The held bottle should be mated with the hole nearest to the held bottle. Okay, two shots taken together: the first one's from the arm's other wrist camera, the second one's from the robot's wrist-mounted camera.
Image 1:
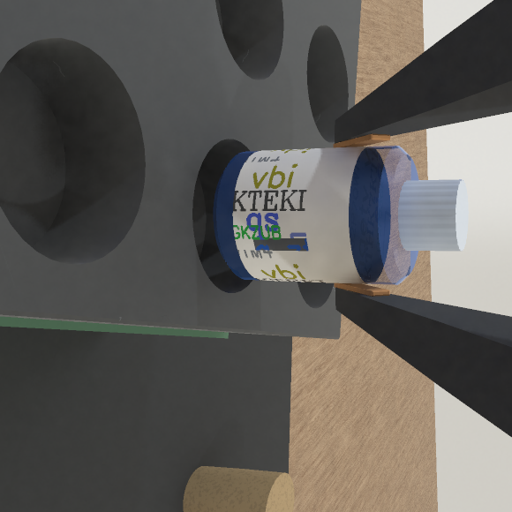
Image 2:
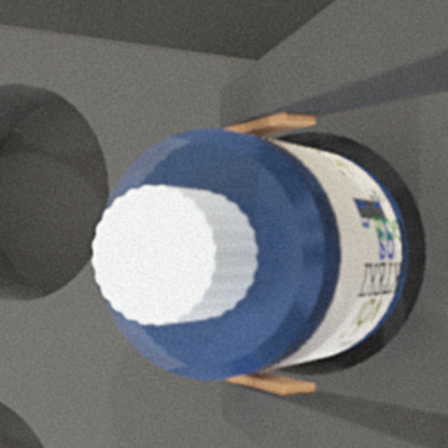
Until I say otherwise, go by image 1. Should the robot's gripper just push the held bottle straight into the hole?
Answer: Yes. It's lined up and straight, so push it straight in.
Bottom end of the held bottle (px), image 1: (242, 216)
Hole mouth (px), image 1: (234, 216)
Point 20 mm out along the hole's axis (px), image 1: (310, 216)
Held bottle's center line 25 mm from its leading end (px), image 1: (339, 215)
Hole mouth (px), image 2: (307, 254)
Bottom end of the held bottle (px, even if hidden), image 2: (313, 255)
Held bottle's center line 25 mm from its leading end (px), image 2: (249, 255)
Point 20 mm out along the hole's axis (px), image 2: (257, 254)
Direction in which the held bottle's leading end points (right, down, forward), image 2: [0.41, -0.07, 0.91]
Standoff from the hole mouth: 3.2 mm
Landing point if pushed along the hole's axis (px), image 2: (320, 255)
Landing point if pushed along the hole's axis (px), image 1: (230, 216)
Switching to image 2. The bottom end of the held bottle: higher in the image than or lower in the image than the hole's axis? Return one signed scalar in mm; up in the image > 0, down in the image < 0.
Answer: -0.1
